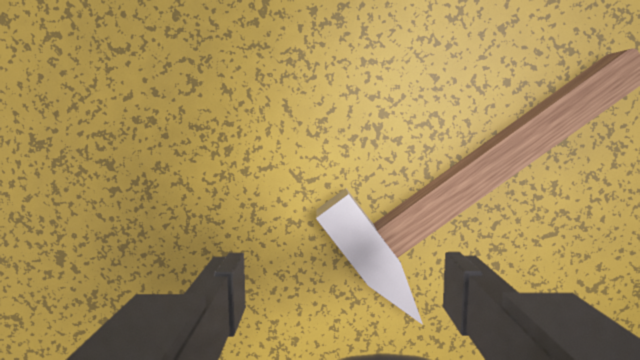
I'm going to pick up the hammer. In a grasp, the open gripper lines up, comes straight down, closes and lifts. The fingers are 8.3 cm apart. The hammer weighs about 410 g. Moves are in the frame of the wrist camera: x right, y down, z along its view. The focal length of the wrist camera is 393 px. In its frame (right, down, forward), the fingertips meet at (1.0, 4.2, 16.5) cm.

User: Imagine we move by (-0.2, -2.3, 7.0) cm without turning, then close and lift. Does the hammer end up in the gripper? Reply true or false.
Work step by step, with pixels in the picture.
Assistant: Open fingertips: (264, 211) and (403, 210)
Their height above the table: 3.1 cm
Way in: clear.
Between the pads: nothing. They close 0.6 cm short of it.
Answer: false

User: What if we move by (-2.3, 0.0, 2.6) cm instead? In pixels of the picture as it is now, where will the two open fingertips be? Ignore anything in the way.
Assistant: (208, 267) and (380, 266)

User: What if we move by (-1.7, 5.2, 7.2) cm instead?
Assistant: (239, 336) and (378, 336)

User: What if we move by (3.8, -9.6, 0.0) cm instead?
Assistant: (335, 50) and (534, 49)

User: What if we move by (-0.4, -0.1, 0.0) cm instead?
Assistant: (234, 277) and (432, 276)

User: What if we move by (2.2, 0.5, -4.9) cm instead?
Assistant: (287, 342) and (571, 341)

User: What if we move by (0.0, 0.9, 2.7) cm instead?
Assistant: (255, 285) and (426, 284)

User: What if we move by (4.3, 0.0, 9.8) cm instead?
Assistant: (337, 244) and (462, 243)

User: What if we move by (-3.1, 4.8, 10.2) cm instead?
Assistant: (228, 313) and (350, 312)
